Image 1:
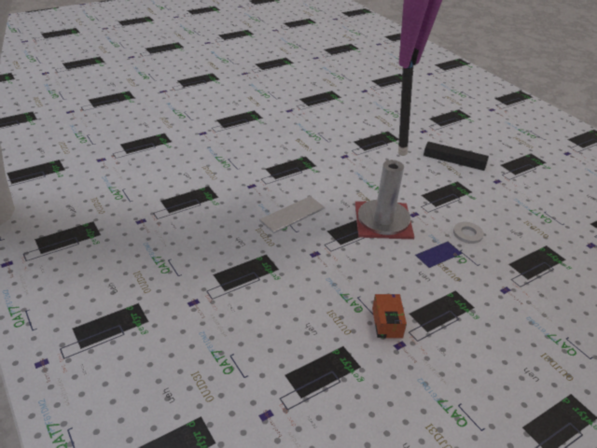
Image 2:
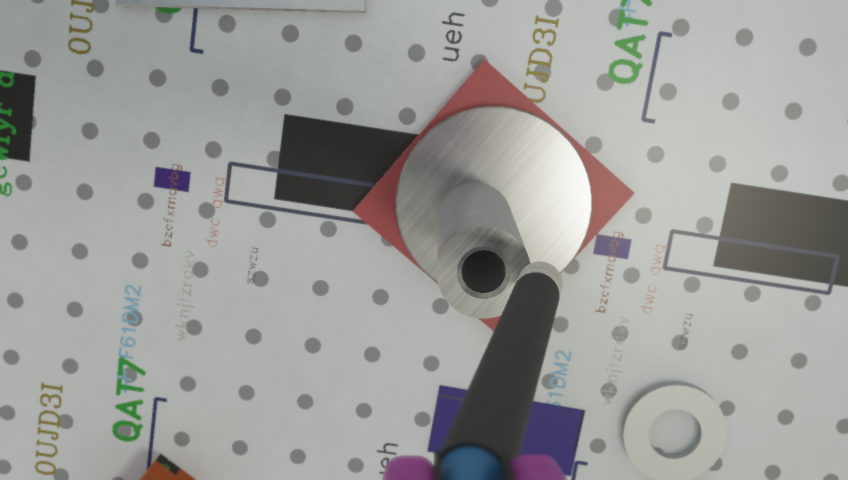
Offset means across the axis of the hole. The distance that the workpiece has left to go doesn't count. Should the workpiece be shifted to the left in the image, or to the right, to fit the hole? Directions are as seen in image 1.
It should be shifted to the left.

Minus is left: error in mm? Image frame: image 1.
7 mm

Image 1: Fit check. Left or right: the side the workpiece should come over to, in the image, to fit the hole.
Left

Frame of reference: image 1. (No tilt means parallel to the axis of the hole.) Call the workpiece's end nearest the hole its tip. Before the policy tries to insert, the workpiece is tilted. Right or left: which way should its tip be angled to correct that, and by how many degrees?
Left, 6 degrees

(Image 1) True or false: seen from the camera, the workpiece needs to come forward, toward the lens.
True

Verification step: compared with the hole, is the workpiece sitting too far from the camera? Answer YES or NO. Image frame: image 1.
YES

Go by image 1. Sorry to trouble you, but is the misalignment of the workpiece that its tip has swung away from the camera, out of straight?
Yes

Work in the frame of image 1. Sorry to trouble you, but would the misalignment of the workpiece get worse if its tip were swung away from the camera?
Yes

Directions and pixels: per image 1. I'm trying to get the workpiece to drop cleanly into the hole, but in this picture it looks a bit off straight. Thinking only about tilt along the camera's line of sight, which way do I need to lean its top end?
Away from the camera
